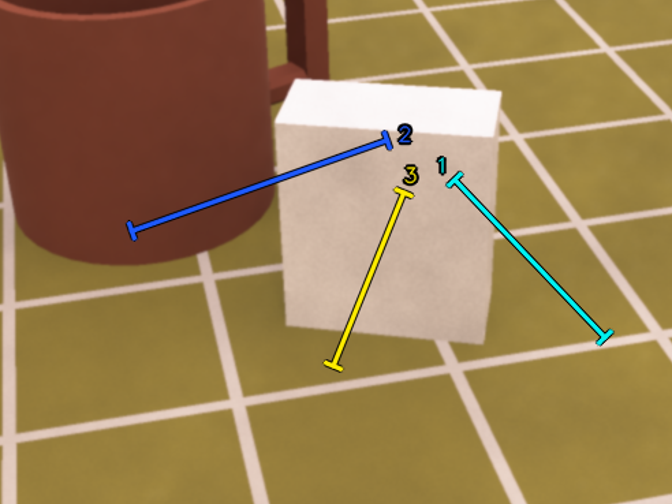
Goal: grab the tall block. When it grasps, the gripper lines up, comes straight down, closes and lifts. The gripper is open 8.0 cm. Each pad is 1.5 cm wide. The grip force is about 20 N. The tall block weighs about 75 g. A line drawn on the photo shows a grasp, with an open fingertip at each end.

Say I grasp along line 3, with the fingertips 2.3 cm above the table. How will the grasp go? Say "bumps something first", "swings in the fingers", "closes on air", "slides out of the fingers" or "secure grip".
secure grip
